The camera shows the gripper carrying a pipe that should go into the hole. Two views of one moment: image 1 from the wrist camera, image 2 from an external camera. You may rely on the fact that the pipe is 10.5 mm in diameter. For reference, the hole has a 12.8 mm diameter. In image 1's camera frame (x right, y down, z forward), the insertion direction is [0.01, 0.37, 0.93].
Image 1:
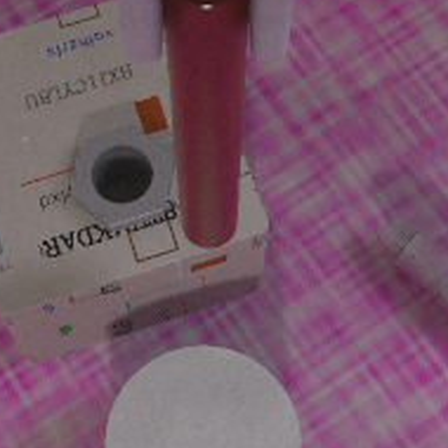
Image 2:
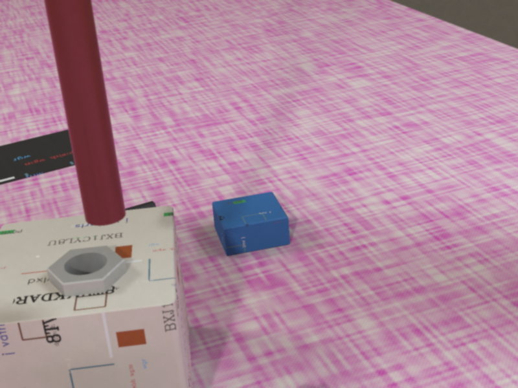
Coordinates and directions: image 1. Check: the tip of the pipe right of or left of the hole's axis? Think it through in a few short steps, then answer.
Leading end at [209, 221], hole at [122, 174]
Gap along the axis ≈ 26.6 mm
Pushed straight in, it lands at [209, 259]
Its miss has a component of 77.0 px right
Scale that way ≈ 4.9 px/mm
Offset = 77.0 / 4.9 = 15.7 mm
Answer: right
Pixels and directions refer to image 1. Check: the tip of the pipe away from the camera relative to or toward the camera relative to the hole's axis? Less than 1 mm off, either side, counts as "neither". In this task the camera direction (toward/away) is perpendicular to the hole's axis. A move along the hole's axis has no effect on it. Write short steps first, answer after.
Image 1: leading end at [209, 221], hole at [122, 174]
Image 2: leading end at [105, 216], hole at [85, 263]
Let g be the gap along the axis, d the offset away from image 1's camera, and s the offset to the right in image 1
s ≈ 15.7 mm
In image 1 it looks -11.6 mm out along the axis: 0.33 g + 0.94 d - 0.08 s = -11.6
In image 2 it looks 11.0 mm out along the axis: 0.87 g + 0.46 d - 0.18 s = 11.0
Solving: g = 26.7 mm, d = -20.4 mm
Answer: toward
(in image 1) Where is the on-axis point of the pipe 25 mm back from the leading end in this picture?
[208, 177]
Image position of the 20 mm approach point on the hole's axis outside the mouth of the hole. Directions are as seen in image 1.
[115, 140]
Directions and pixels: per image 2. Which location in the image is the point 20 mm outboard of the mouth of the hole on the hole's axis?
[74, 203]
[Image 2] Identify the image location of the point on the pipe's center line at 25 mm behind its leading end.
[89, 126]
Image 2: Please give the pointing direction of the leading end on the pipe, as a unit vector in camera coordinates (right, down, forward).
[0.07, 0.89, 0.44]
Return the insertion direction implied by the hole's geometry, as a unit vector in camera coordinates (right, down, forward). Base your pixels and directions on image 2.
[0.07, 0.89, 0.44]
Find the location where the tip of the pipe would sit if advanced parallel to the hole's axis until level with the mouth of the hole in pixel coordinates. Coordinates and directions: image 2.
[120, 301]
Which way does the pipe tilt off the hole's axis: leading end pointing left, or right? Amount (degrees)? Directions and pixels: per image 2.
0°
